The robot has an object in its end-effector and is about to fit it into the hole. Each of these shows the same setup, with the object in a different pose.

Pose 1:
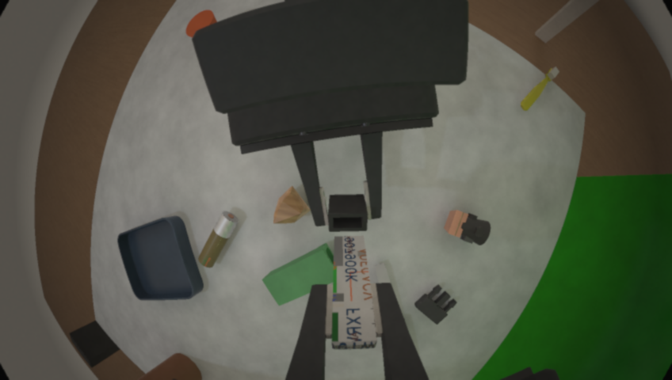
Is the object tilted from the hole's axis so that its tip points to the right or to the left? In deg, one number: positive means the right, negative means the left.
0
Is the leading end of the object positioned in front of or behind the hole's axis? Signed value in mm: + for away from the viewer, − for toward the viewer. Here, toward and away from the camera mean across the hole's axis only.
0.0
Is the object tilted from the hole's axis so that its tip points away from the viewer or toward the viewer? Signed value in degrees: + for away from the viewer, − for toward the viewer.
0
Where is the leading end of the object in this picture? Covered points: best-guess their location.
[348, 239]

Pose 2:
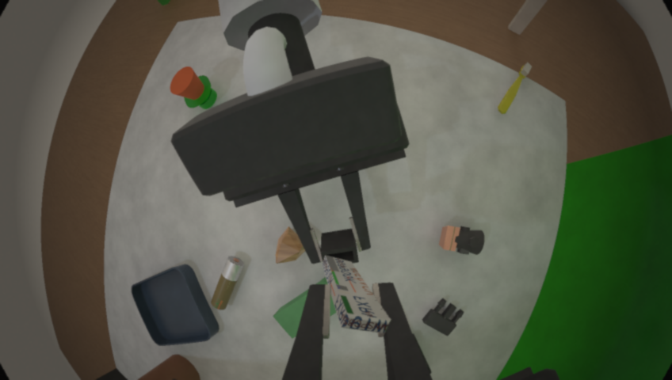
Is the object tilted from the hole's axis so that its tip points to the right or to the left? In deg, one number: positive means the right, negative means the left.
-8
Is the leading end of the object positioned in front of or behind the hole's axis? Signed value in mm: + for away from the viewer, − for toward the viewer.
-10.5
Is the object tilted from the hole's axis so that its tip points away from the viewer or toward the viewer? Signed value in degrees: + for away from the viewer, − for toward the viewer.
17
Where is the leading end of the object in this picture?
[336, 262]

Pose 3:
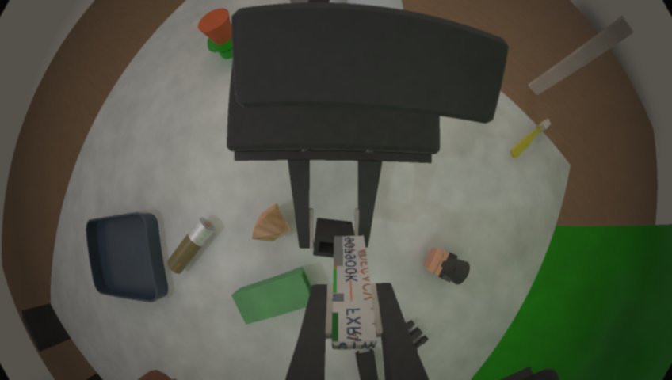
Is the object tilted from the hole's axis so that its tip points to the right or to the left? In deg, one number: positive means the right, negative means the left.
3
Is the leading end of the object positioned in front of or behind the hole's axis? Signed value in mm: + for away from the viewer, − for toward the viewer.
-9.1
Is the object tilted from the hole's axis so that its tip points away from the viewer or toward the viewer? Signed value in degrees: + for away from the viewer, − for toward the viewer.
-6
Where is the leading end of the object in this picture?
[348, 239]

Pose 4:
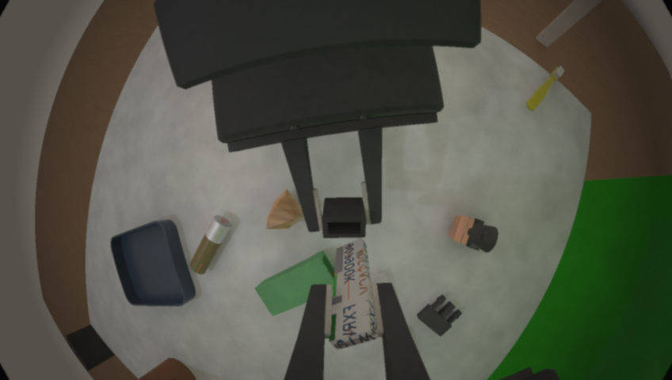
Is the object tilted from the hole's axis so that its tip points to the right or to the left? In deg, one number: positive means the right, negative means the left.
1
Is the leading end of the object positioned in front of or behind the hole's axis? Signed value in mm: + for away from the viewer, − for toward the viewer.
10.9
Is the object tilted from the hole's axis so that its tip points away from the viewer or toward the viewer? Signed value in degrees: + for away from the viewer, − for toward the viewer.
6
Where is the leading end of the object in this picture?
[351, 246]

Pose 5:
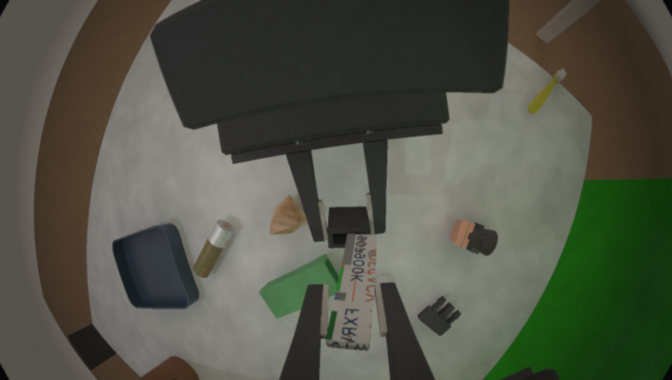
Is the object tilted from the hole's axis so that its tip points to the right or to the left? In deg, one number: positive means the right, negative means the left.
9
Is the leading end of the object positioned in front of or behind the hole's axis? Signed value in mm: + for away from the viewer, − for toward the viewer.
-1.6
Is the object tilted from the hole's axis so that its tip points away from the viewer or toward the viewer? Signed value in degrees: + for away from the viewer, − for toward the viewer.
-1
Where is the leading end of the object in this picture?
[362, 237]

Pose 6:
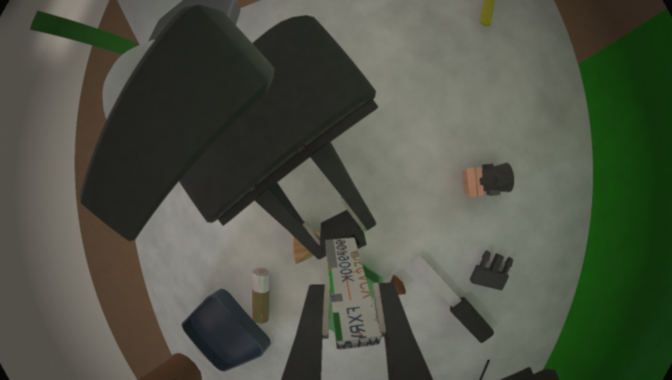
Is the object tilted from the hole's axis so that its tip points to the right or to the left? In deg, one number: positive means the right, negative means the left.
-4
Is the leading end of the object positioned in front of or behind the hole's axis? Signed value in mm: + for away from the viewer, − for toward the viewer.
-4.4
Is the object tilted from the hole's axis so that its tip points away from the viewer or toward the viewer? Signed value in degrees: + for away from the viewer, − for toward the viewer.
2
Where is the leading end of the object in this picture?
[339, 242]

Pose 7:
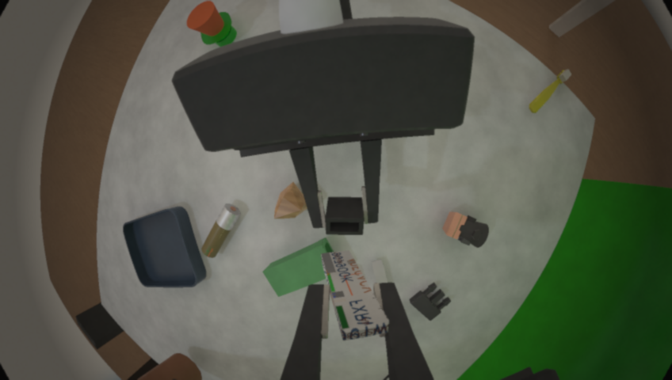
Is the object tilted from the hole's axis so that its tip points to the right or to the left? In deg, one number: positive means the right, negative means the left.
-11
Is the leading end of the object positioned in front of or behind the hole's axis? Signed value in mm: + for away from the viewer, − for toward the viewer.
4.8
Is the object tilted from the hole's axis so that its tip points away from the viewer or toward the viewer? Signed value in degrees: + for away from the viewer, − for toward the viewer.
22
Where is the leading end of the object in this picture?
[335, 255]

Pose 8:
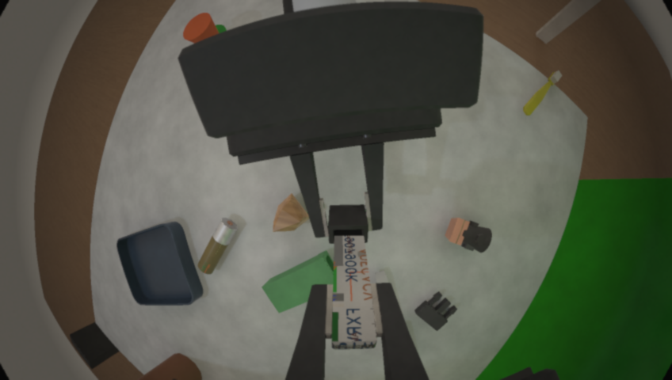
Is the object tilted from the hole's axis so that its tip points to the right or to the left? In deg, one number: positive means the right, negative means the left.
0
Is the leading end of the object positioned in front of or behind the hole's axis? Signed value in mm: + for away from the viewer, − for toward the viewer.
-5.0
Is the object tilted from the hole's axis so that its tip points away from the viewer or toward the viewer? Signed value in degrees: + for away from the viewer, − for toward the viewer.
0
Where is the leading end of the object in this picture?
[348, 239]
